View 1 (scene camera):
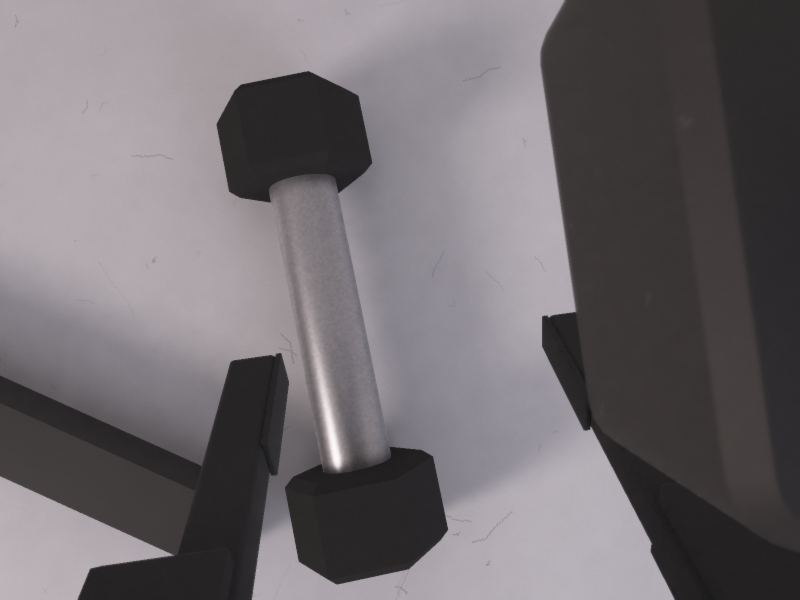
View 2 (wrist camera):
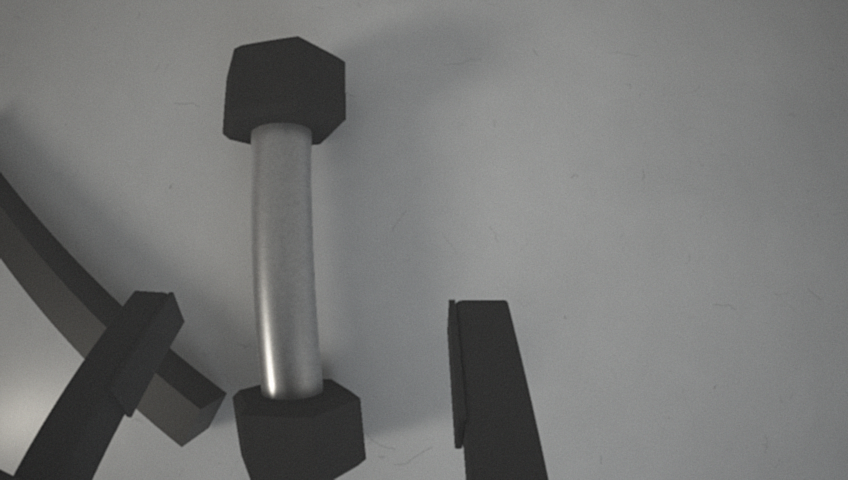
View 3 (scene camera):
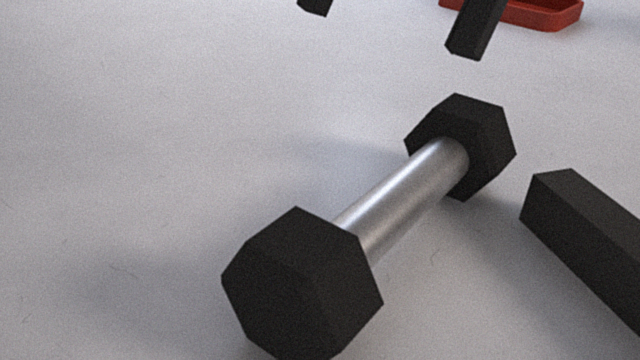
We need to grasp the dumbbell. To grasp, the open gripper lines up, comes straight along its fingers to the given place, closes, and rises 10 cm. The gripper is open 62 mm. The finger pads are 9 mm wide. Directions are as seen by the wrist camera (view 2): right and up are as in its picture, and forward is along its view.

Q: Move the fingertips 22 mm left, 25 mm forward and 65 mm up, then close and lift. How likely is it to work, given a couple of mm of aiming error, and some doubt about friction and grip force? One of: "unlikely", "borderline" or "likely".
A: unlikely
